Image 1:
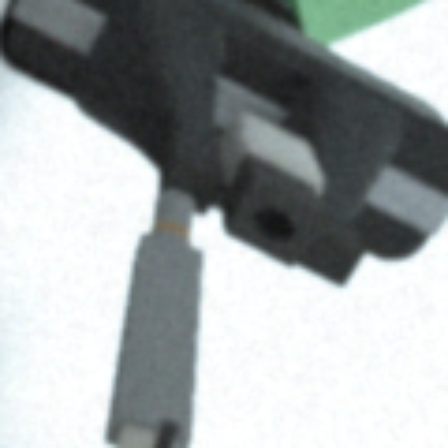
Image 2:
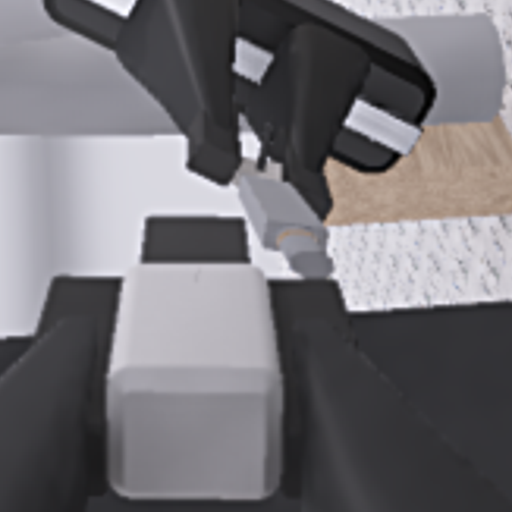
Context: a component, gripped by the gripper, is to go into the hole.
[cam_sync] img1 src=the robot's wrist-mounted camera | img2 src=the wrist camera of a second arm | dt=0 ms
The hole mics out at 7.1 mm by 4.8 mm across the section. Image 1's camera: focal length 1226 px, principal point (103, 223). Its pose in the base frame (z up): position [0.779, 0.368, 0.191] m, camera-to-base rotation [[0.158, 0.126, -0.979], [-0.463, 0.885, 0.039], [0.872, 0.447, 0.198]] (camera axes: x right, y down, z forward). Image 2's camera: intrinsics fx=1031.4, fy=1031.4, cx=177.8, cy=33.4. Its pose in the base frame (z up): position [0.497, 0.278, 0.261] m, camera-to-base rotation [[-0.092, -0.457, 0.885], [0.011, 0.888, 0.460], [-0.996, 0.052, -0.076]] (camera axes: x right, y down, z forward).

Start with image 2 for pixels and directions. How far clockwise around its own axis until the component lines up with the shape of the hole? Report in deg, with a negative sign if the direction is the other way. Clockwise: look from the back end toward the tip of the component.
11

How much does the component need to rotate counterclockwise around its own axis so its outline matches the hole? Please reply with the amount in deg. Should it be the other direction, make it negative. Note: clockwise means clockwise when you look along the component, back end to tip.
-11

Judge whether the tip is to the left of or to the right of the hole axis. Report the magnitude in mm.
Right, 14.8 mm

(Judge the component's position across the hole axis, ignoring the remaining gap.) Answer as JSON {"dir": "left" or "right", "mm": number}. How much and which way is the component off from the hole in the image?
{"dir": "right", "mm": 14.8}

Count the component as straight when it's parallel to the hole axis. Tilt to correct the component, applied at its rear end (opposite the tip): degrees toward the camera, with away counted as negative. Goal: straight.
11°

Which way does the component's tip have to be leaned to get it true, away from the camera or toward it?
Away

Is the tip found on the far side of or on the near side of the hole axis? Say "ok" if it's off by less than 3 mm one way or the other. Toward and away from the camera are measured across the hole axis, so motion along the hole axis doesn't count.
Far side

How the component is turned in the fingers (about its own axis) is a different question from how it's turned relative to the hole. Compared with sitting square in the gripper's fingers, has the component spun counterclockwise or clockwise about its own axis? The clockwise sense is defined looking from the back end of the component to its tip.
Clockwise
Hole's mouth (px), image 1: (274, 224)
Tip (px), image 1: (174, 202)
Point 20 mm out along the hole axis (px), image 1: (285, 269)
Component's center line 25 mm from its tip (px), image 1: (164, 291)
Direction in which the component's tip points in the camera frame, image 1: [0.10, -0.48, 0.87]
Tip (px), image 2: (311, 265)
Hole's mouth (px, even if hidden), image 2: (195, 253)
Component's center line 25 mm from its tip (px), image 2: (286, 225)
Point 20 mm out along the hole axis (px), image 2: (195, 195)
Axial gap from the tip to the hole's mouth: 3.5 mm
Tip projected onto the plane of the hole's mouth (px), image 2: (314, 276)
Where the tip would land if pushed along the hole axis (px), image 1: (174, 196)
